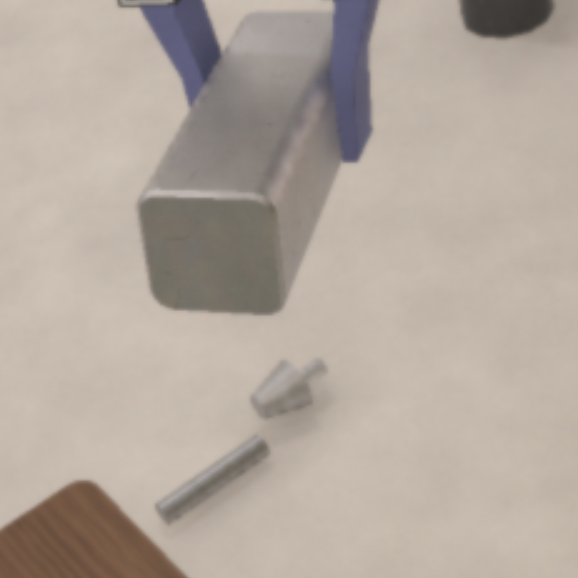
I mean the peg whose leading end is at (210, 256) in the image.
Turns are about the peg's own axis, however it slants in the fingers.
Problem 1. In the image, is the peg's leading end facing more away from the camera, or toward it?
Toward
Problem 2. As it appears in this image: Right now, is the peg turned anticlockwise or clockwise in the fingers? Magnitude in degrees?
Clockwise, 3°
